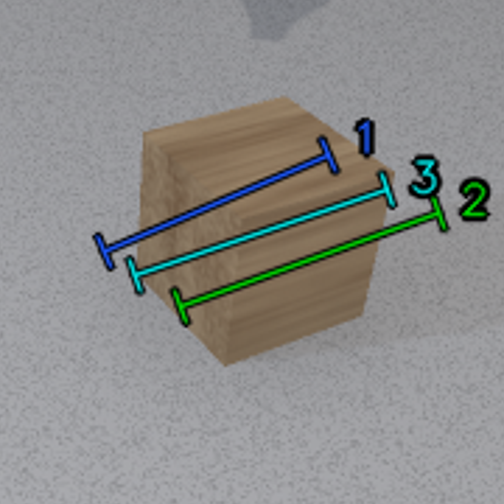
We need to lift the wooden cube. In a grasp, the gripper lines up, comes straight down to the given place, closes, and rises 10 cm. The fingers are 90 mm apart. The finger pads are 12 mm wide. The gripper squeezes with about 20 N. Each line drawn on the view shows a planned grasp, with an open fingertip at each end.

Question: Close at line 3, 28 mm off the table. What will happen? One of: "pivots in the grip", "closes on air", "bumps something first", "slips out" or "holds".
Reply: holds
